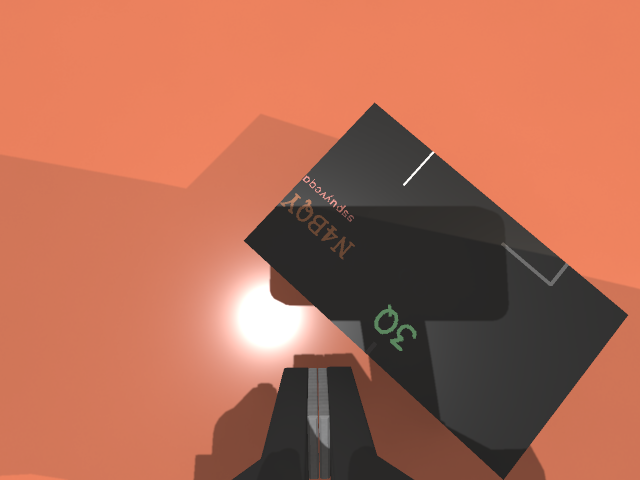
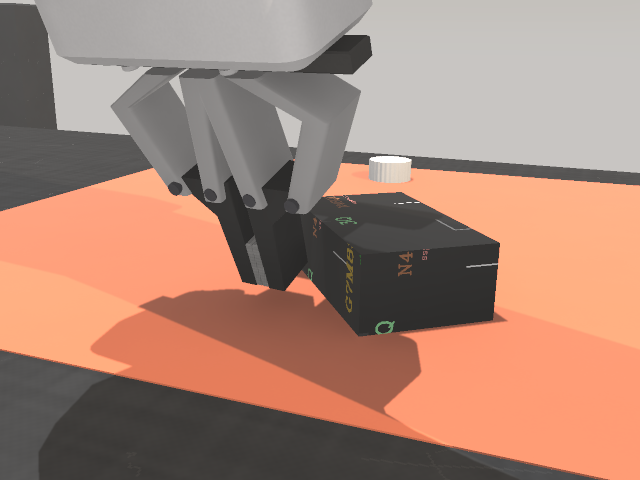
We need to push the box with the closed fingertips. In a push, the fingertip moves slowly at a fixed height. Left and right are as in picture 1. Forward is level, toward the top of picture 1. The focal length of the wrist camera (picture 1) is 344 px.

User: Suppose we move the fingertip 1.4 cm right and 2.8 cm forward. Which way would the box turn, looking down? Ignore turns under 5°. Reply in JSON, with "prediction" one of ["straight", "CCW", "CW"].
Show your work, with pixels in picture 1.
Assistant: The push goes from (318, 394) to (369, 289).
In picture 1, it goes mostly up.
The center of mass is at (417, 278).
The push's line passes left of the center of mass.
Pushing up, left of the center of mass, turns it clockwise.
Answer: {"prediction": "CW"}
